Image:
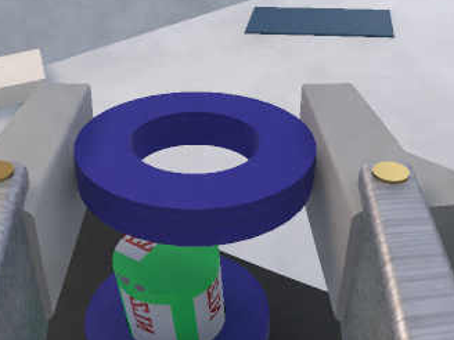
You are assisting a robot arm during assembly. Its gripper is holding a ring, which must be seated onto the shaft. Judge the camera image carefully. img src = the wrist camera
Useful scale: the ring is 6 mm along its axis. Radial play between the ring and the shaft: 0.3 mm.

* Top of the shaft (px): [165, 254]
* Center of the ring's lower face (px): [195, 174]
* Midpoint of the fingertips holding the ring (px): [196, 131]
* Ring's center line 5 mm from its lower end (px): [195, 147]
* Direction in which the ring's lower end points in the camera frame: [0.00, 0.95, 0.32]
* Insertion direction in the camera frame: [0.08, 0.90, 0.42]
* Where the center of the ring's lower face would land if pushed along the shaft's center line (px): [204, 257]
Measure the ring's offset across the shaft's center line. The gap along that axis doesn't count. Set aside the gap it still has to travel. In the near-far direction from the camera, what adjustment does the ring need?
Move it farther from the camera.
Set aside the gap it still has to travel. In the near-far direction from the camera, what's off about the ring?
It's too near the camera.
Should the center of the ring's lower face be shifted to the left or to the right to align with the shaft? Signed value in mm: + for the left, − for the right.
6.8
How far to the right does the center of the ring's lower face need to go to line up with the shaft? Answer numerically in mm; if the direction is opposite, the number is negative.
-6.8
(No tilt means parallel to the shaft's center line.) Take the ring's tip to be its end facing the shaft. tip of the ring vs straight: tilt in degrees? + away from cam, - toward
-5°
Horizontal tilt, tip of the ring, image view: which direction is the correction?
Right
